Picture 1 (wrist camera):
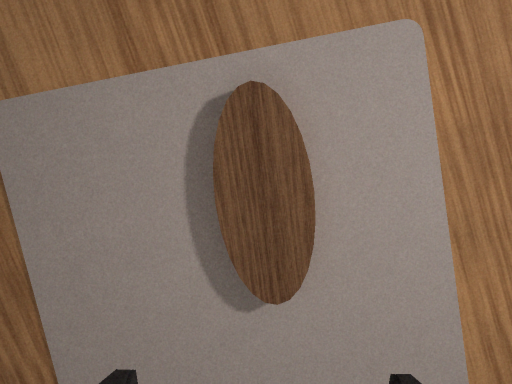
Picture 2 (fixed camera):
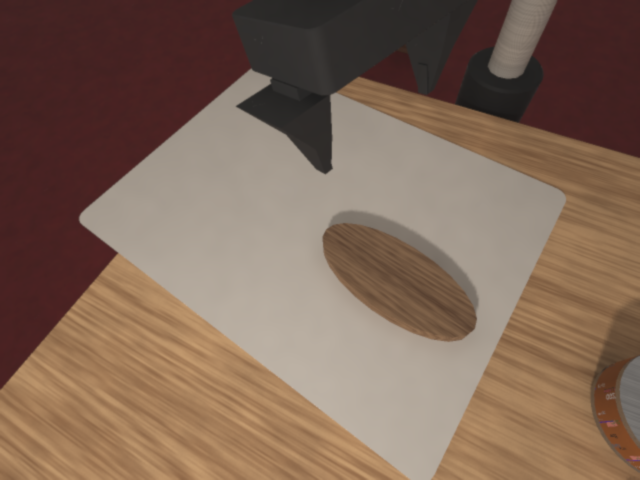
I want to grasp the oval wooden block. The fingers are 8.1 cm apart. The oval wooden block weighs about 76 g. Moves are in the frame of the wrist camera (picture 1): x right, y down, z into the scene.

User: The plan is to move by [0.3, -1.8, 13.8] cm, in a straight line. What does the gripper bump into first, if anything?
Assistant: Nothing

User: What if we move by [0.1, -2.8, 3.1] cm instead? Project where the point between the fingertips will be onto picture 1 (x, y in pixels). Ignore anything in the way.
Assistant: [263, 271]

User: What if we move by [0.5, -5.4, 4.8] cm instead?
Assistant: [272, 205]

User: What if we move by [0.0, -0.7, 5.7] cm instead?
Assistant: [260, 305]

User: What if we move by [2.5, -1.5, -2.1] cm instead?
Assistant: [355, 358]

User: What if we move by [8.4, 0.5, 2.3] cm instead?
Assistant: [482, 363]

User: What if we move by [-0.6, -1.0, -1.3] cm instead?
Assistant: [241, 365]

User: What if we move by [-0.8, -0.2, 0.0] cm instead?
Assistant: [238, 371]
